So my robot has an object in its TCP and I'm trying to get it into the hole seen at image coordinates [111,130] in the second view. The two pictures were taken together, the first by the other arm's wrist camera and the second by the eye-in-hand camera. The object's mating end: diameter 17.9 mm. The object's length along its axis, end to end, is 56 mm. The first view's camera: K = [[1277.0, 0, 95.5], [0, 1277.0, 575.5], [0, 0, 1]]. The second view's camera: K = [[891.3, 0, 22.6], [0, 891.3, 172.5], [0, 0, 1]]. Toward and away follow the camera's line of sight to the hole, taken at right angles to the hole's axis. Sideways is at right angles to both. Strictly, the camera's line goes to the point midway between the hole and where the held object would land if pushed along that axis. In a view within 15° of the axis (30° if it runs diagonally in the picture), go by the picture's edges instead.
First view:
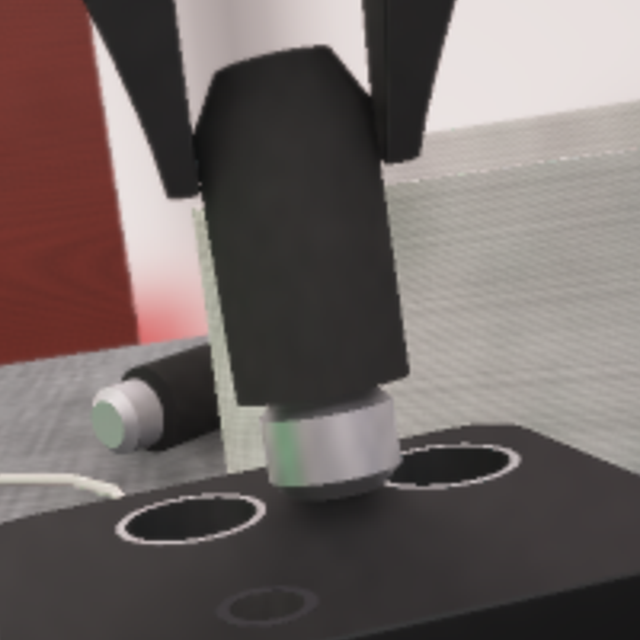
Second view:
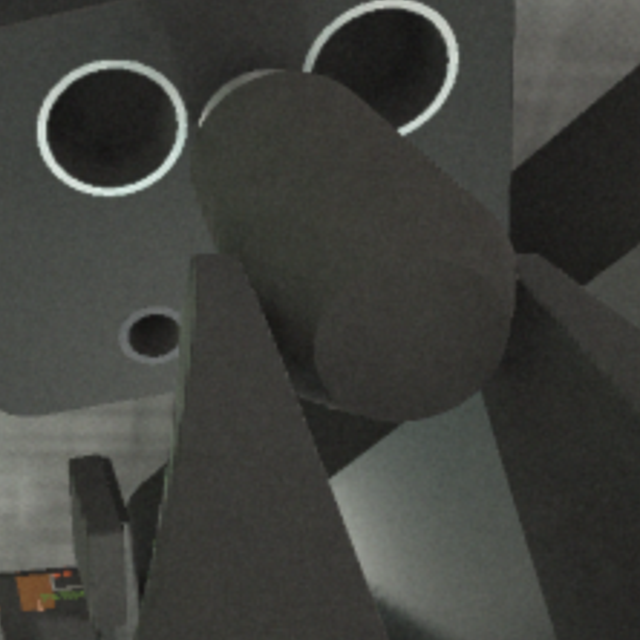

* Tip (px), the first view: (337, 489)
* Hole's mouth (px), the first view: (190, 518)
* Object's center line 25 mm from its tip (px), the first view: (309, 306)
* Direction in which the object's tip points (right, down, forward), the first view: [0.19, 0.96, 0.21]
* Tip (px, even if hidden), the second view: (259, 127)
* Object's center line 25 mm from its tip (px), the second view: (307, 195)
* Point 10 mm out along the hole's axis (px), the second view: (118, 162)
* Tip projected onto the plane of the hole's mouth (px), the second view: (258, 125)
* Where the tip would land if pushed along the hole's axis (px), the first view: (338, 496)
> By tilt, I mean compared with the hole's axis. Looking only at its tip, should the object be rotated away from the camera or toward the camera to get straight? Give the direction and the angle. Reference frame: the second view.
Toward the camera, 7°
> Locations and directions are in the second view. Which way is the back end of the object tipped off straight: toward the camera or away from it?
The back end is tipped toward the camera.
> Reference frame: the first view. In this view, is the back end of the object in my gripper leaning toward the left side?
Yes
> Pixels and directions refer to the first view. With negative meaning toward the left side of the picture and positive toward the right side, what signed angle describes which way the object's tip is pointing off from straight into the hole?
+2°
